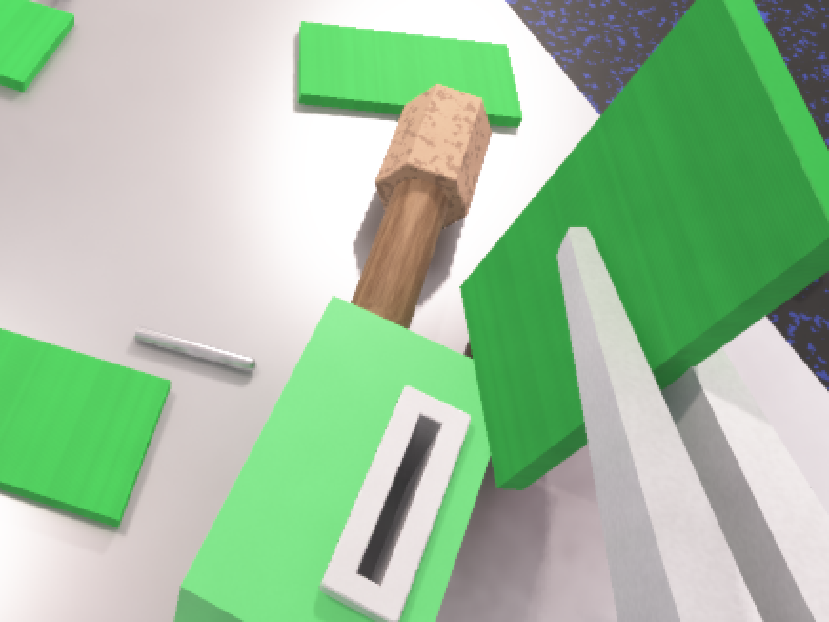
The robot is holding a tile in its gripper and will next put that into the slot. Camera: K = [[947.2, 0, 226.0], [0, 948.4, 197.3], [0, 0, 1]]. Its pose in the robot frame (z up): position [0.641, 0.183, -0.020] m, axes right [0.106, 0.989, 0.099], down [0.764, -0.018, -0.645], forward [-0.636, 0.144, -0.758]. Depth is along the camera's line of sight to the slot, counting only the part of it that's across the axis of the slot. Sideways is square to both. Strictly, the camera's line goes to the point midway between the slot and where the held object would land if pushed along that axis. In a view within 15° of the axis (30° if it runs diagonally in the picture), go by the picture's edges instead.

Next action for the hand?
Tilt the tile's top 8° left, pivoting on its bottom. Turn it 28° clockwise, as seen from its top. Shift the tile 0.31 cm left and 0.73 cm towards the camera. Then guide it straight in.
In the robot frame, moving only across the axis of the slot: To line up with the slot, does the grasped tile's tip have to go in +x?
yes
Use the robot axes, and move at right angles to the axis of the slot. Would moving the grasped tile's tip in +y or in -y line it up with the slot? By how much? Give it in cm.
-y, 0.72 cm
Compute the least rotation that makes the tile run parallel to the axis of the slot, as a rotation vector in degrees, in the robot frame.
[7, -5, 0]
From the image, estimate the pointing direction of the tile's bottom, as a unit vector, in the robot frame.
[-0.08, -0.12, -0.99]
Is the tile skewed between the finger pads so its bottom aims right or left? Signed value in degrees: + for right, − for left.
-10
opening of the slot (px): [402, 493]
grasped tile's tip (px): [488, 382]
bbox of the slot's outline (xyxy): [356, 413, 442, 585]
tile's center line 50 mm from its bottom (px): [641, 234]
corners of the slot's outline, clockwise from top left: [420, 413], [442, 423], [380, 585], [356, 572]
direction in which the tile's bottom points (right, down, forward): [-0.23, 0.58, 0.78]
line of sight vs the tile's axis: 38°
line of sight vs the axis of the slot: 28°
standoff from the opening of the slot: 4.18 cm
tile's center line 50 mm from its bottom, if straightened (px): [594, 212]
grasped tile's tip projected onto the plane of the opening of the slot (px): [430, 476]
